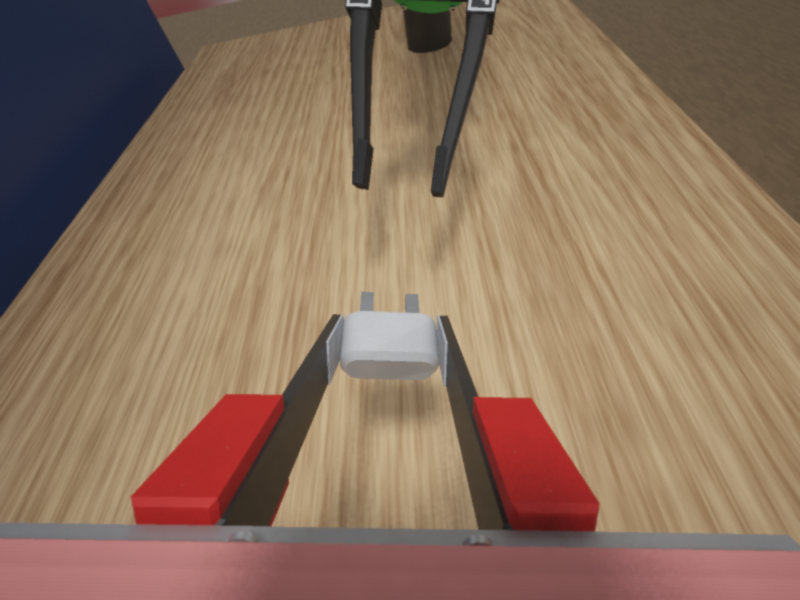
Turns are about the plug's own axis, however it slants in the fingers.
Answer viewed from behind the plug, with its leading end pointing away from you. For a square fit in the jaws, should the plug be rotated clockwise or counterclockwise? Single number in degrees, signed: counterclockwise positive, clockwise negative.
5
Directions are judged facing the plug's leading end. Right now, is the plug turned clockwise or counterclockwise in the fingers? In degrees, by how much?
counterclockwise, 5°
